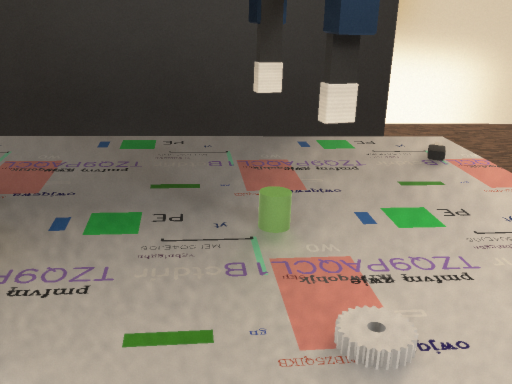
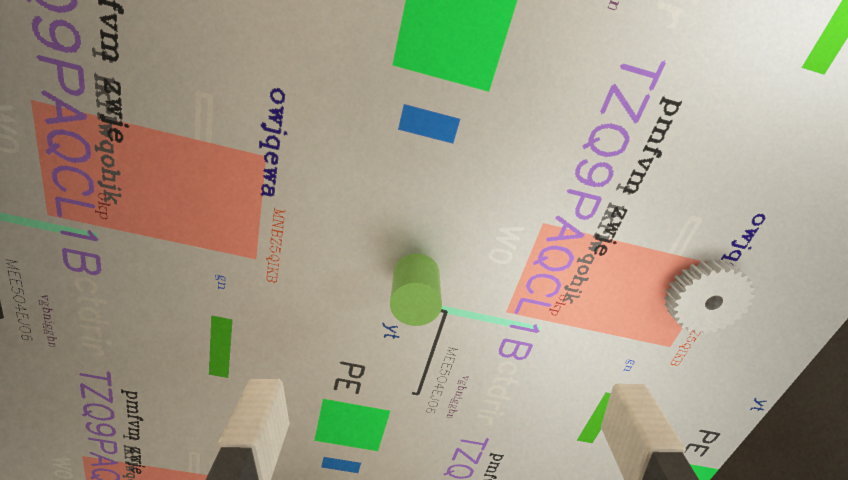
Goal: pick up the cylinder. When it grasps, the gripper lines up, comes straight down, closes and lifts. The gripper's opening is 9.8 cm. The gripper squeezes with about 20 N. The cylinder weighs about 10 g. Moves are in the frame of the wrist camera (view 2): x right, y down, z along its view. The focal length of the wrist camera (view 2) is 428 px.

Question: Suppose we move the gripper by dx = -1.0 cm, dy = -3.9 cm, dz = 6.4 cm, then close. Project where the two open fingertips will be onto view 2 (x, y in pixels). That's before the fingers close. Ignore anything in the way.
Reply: [309, 262] and [525, 265]

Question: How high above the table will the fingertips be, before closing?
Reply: 1.7 cm

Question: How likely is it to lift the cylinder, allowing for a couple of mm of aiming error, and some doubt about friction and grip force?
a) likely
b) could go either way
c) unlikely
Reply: b
